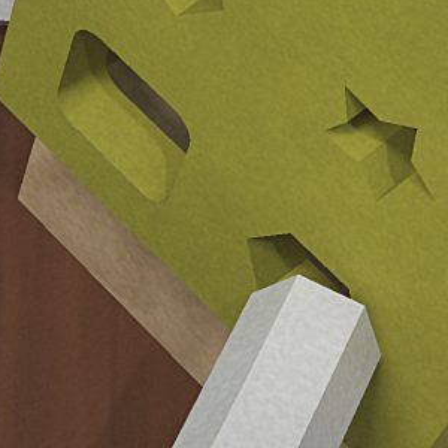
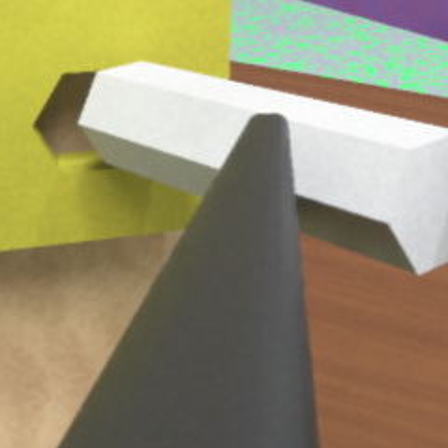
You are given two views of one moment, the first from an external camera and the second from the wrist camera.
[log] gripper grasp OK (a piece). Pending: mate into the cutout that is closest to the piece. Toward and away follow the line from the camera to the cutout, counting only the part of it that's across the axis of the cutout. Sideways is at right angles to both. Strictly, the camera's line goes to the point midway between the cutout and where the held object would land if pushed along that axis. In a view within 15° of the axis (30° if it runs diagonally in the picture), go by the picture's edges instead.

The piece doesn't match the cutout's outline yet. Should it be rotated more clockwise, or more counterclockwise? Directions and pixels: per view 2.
It should be rotated more clockwise.
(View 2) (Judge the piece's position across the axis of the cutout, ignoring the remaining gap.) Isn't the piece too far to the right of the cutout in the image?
Yes
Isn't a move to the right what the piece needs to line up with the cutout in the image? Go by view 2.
No
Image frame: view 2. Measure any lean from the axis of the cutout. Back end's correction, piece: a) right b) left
b
